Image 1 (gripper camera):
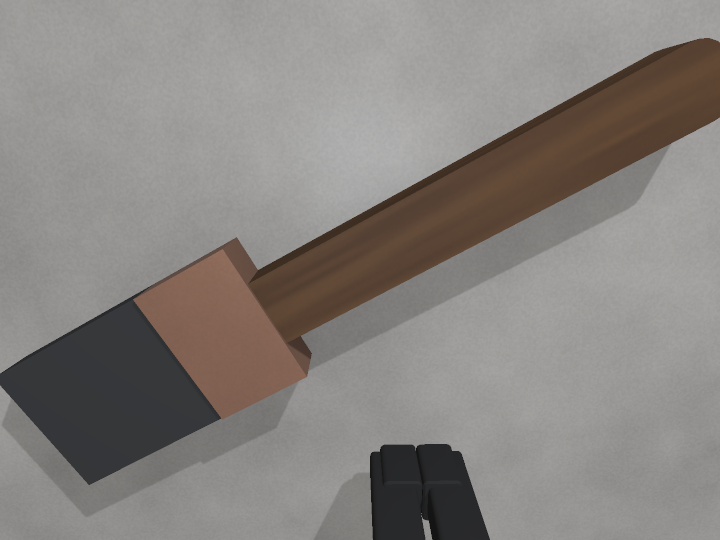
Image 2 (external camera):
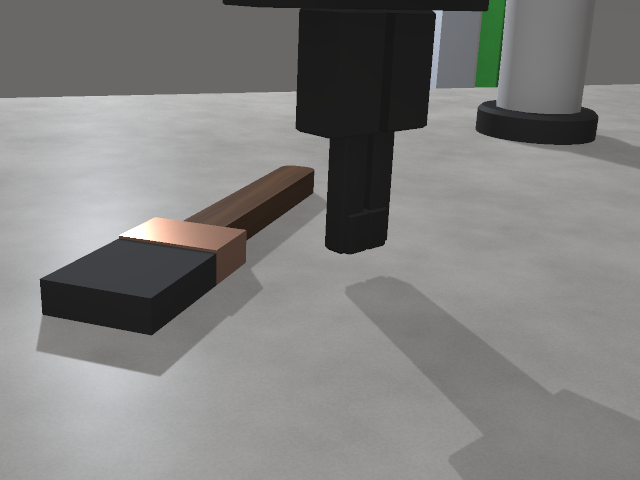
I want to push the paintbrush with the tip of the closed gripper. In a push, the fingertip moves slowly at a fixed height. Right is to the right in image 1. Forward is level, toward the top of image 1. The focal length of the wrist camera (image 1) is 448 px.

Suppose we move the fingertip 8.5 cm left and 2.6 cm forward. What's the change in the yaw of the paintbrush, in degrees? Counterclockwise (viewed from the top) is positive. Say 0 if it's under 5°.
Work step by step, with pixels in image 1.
The push goes from [414, 461] to [99, 382].
In image 1, it goes mostly left.
The center of mass is at [293, 294].
The push's line passes below the center of mass.
Pushing left, below the center of mass, turns it clockwise.
Answer: -16

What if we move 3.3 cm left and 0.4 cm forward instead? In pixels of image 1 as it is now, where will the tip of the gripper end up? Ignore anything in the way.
[298, 449]

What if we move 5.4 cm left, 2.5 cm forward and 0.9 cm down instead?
[226, 368]
